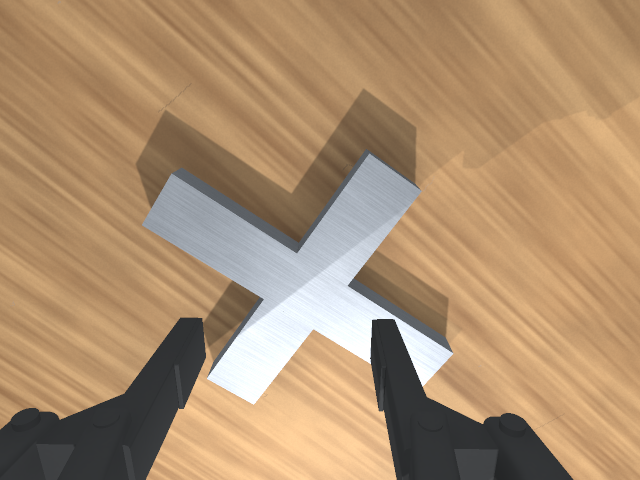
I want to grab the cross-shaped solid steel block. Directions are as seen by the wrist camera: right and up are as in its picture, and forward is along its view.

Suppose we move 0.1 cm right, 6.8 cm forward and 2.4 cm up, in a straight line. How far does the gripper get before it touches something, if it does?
About 6.8 cm

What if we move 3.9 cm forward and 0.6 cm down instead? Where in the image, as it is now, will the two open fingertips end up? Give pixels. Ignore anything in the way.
(231, 330) and (358, 331)

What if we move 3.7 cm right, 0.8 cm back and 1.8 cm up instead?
(337, 277) and (516, 278)

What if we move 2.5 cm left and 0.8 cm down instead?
(114, 364) and (280, 366)

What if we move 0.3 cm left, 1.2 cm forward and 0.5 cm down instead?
(203, 346) and (355, 347)

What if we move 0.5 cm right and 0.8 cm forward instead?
(227, 331) and (384, 333)
